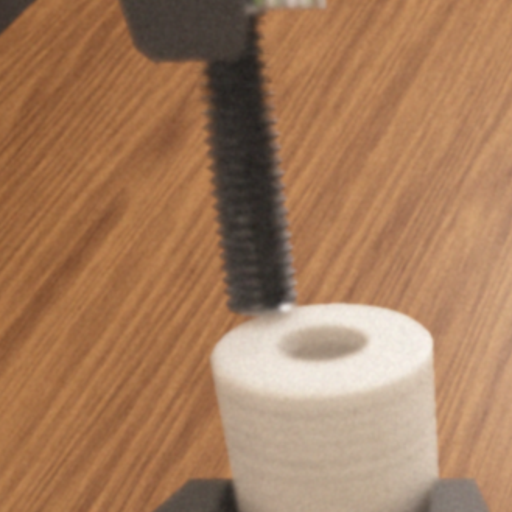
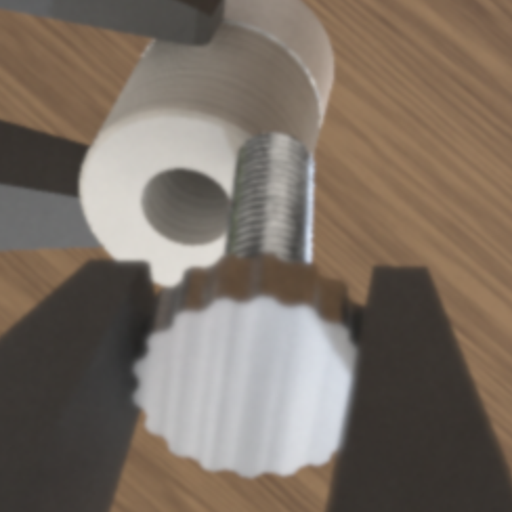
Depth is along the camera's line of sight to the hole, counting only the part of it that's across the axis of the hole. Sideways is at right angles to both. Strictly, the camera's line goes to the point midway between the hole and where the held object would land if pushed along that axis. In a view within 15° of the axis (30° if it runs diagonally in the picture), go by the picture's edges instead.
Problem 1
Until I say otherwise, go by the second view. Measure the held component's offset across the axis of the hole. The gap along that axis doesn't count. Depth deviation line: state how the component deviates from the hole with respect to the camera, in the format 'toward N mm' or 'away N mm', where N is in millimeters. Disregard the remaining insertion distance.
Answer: toward 7.0 mm
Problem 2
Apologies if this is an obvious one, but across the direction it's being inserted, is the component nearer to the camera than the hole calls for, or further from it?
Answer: nearer
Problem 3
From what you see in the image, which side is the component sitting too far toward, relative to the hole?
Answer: The right
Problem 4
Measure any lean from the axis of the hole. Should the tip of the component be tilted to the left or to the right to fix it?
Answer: The tip should be tilted to the right.
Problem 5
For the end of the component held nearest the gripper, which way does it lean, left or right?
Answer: right
